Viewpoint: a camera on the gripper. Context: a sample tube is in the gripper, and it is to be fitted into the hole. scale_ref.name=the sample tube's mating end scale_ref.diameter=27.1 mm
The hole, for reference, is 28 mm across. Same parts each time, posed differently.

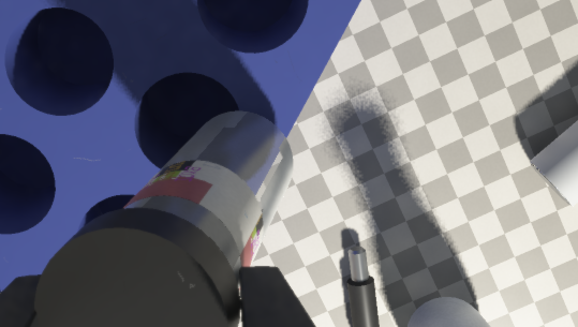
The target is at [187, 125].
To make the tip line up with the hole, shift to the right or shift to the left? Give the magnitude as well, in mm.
Left, 14 mm
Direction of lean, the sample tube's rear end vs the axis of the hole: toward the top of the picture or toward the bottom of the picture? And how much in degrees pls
Down, 1°
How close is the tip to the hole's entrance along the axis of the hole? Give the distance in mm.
Can't tell exactly when looking along the axis: probably 0 to 17 mm. A look from the side would help.

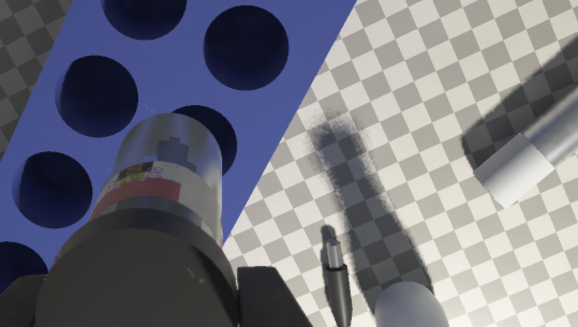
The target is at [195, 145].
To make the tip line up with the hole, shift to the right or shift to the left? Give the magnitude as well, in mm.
Right, 3 mm
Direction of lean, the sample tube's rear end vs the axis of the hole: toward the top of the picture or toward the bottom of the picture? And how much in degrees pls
Up, 1°
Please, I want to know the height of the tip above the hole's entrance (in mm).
66 mm

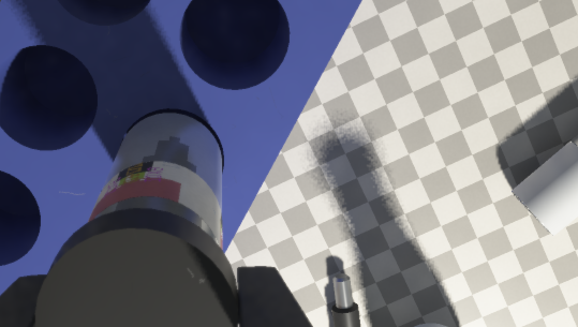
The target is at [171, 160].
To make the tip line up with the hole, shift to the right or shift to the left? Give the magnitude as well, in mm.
0 mm
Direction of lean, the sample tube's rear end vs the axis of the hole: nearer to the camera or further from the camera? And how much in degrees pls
0°
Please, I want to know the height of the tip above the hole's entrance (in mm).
3 mm

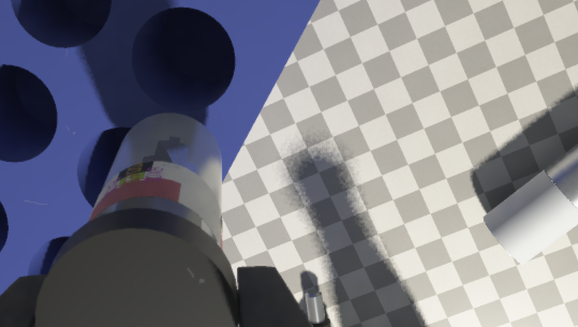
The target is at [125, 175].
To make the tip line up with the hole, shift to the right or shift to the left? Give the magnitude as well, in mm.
Left, 15 mm
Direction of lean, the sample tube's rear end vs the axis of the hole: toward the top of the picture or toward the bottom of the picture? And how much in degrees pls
Up, 1°
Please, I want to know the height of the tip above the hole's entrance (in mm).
12 mm

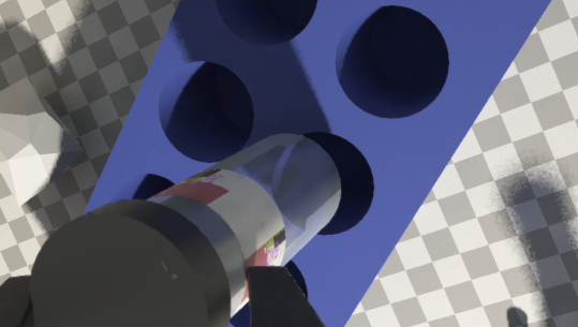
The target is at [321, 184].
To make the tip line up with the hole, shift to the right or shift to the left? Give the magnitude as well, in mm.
Right, 6 mm
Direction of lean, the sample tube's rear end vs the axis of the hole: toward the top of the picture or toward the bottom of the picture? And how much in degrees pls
Up, 2°
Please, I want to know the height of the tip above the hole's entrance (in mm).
8 mm

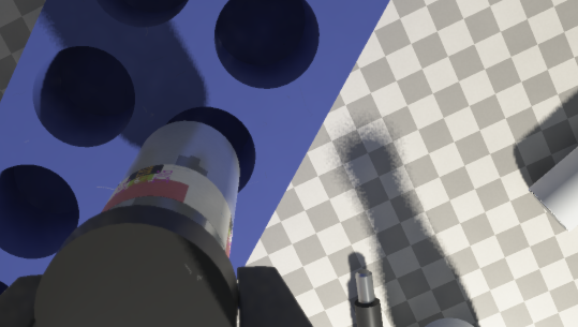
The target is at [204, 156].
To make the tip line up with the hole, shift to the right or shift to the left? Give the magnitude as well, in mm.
Right, 4 mm
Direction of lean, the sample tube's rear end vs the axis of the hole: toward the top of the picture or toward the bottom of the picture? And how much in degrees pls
Up, 1°
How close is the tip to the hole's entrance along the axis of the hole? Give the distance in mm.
Can't tell exactly when looking along the axis: probably 2 to 28 mm. A look from the side would help.

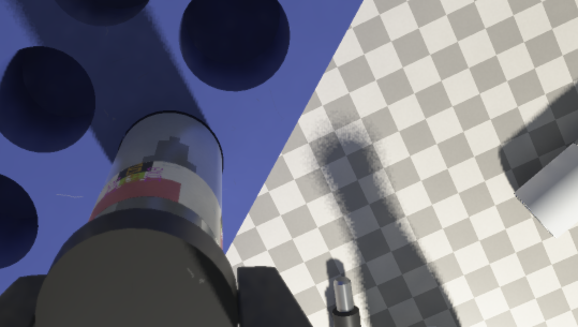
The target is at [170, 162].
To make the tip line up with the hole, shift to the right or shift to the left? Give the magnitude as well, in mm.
0 mm
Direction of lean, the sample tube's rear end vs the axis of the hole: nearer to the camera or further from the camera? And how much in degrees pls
0°
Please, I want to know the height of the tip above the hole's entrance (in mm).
0 mm

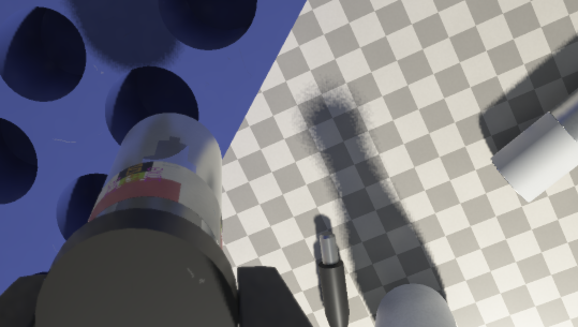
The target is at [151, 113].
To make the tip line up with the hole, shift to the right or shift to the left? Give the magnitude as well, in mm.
Left, 11 mm
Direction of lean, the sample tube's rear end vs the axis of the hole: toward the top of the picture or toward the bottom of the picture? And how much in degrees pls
Up, 1°
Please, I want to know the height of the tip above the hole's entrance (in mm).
29 mm
